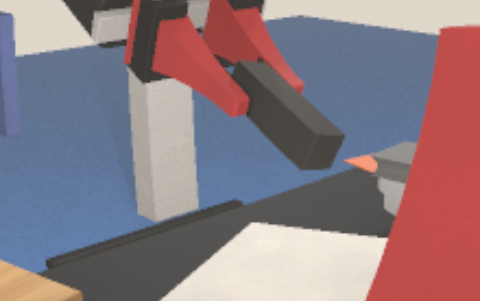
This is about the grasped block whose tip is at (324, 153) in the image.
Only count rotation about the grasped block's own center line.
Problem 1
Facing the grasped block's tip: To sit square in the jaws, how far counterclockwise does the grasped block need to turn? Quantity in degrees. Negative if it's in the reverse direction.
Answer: 14
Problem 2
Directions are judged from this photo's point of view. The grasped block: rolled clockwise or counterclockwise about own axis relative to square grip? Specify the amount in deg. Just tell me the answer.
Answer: clockwise, 14 degrees
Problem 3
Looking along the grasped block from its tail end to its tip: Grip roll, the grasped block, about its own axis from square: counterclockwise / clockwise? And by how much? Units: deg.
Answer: counterclockwise, 14 degrees
